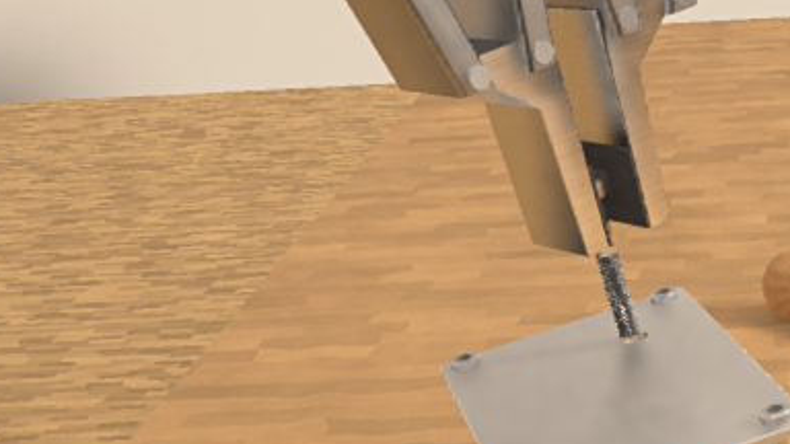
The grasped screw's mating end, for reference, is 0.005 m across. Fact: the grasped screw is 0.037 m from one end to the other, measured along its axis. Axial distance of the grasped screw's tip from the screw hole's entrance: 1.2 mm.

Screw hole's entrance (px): [635, 337]
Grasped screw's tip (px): [629, 334]
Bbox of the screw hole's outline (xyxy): [622, 331, 648, 343]
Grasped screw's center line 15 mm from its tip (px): [612, 273]
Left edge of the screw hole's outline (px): [622, 340]
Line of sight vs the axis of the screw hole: 69°
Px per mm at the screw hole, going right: 4.6
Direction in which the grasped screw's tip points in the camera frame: [0.22, 0.87, 0.45]
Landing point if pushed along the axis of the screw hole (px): [630, 339]

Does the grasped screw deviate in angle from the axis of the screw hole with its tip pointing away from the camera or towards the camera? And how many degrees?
3° away
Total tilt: 3°
